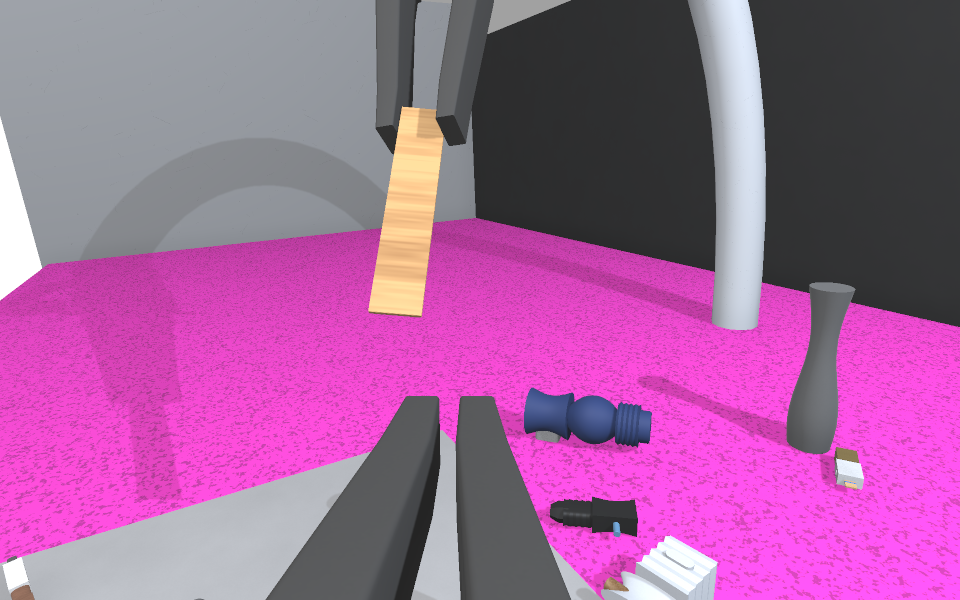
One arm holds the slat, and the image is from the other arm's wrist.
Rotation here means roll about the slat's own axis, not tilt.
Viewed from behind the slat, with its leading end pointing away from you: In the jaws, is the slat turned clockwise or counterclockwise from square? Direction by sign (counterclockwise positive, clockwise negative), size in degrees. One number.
18
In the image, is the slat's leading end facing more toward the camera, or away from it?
Toward
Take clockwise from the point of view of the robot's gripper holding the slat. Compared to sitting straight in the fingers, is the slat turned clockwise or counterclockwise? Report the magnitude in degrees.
18° counterclockwise
